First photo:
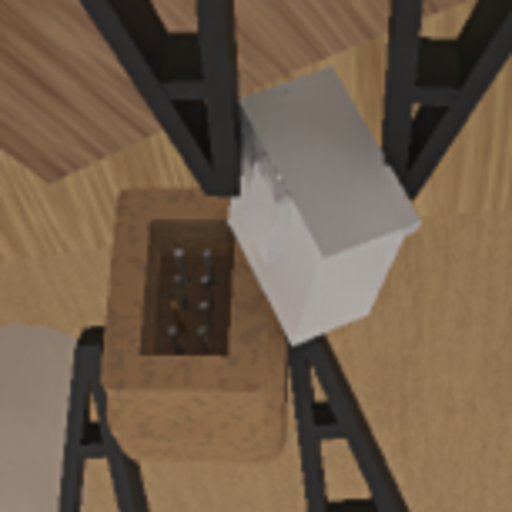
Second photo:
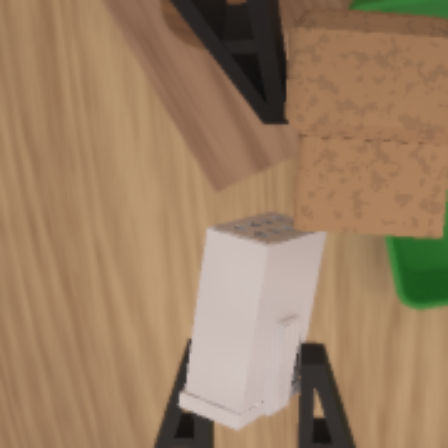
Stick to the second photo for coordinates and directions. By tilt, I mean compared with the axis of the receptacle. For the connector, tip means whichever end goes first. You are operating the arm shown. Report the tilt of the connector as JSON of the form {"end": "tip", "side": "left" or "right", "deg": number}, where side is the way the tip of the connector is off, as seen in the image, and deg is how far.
{"end": "tip", "side": "right", "deg": 7}

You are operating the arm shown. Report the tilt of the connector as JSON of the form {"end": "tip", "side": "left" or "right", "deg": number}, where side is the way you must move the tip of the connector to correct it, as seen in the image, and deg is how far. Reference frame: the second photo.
{"end": "tip", "side": "left", "deg": 7}

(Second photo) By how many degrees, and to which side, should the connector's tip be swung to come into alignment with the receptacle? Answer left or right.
7 degrees, left

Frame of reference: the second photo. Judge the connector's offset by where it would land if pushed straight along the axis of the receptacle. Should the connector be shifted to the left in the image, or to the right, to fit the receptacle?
It should be shifted to the right.

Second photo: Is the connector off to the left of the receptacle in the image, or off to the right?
It's off to the left.

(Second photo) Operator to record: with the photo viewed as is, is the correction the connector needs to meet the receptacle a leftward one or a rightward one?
Rightward

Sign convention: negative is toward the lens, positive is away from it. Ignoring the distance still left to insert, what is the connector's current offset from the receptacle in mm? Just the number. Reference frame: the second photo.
0.8

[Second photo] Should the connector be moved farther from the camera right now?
No

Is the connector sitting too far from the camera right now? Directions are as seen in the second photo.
Yes
